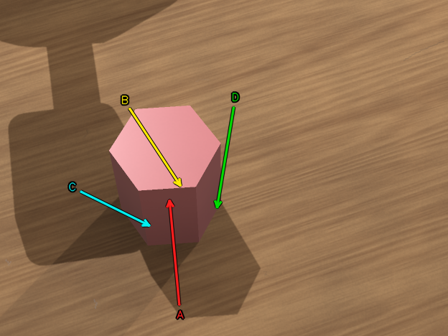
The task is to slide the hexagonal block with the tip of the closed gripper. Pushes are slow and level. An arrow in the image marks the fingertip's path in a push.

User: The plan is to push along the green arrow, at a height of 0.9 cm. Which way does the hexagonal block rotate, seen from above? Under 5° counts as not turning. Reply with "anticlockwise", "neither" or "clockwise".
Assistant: clockwise

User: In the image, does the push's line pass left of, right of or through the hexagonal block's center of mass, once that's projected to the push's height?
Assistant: Right of it

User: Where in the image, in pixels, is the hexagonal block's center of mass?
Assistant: [168, 177]

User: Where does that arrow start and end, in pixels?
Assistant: From [233, 107] to [217, 207]
